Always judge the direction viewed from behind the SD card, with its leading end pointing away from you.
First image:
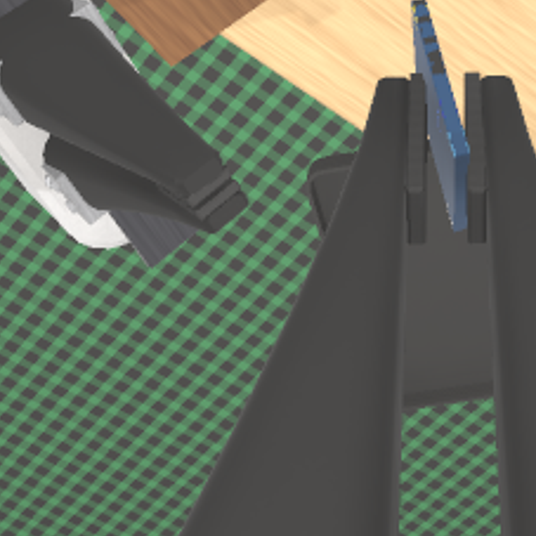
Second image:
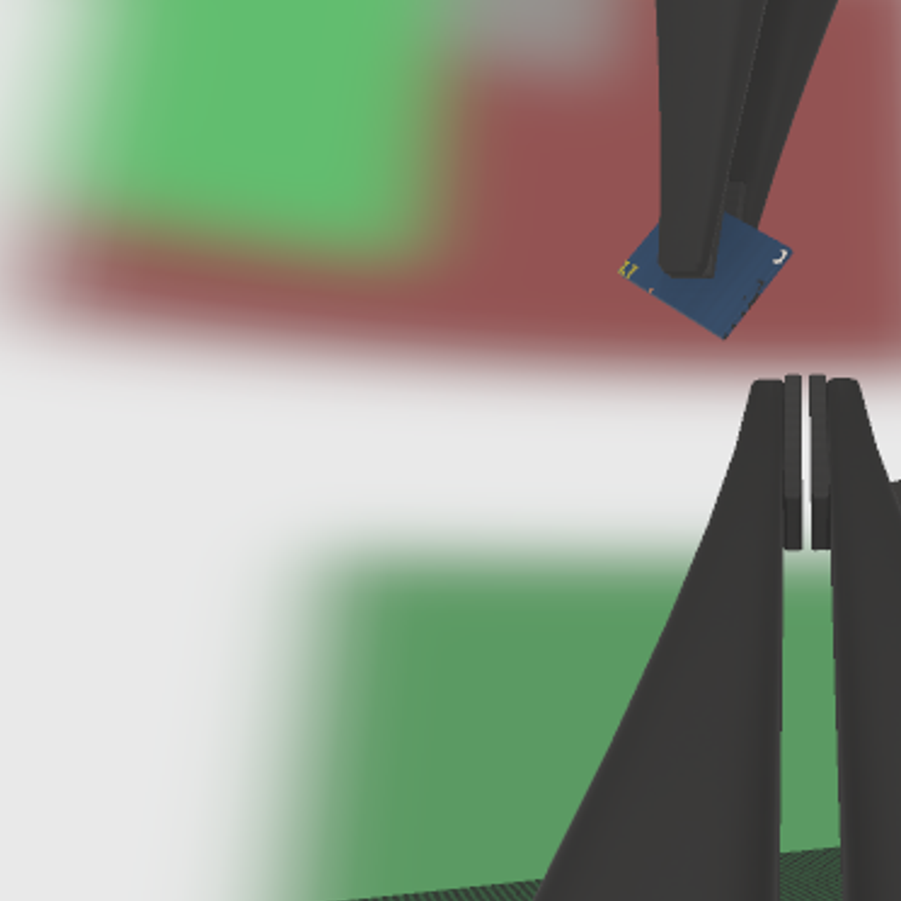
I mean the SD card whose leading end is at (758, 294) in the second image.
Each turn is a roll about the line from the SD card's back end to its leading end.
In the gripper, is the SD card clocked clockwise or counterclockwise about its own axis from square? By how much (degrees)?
14° counterclockwise
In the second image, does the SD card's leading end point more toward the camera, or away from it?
Toward
